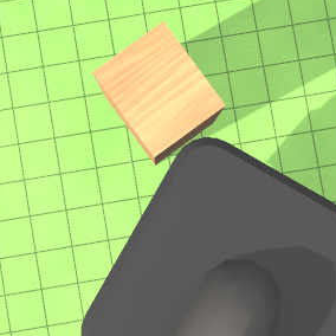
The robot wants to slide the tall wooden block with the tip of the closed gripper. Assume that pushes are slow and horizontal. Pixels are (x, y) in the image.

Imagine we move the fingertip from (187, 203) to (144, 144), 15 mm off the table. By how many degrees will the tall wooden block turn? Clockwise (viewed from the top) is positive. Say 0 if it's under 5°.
34
